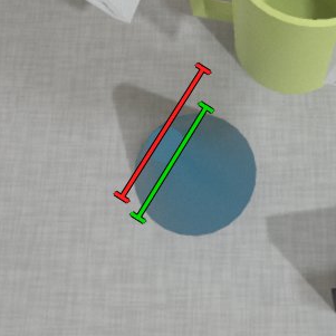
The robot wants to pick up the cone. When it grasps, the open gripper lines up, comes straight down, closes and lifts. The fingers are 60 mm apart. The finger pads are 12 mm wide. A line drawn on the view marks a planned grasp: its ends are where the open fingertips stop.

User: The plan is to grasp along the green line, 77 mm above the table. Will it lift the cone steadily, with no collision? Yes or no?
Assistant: Yes
